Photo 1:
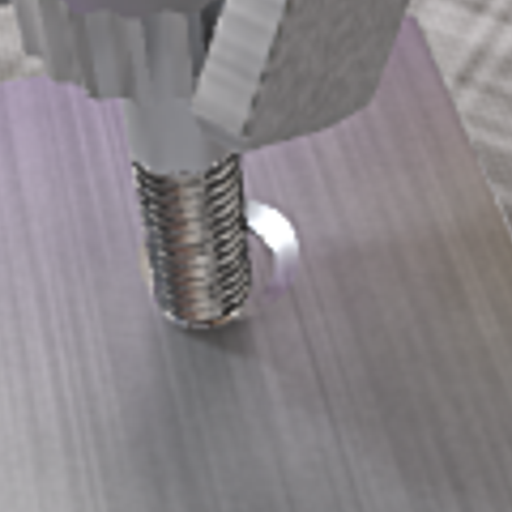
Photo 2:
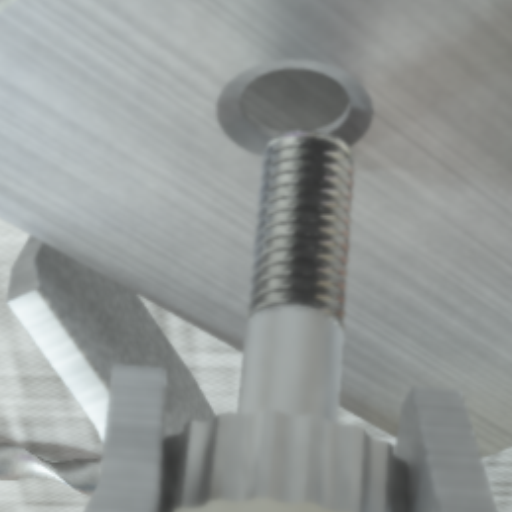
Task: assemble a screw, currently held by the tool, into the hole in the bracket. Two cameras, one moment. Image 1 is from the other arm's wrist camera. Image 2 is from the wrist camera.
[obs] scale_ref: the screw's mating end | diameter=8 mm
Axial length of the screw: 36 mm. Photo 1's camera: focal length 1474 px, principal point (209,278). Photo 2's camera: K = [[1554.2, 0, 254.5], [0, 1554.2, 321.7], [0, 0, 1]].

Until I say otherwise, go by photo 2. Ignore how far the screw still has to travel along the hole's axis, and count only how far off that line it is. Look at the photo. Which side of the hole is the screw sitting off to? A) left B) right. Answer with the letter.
B
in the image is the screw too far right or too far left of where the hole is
too far right
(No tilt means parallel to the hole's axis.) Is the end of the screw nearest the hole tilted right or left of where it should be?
right
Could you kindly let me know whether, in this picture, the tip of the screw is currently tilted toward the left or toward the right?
The tip is tilted toward the right.
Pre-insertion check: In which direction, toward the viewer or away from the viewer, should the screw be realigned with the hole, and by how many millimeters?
Toward the viewer, 4 mm
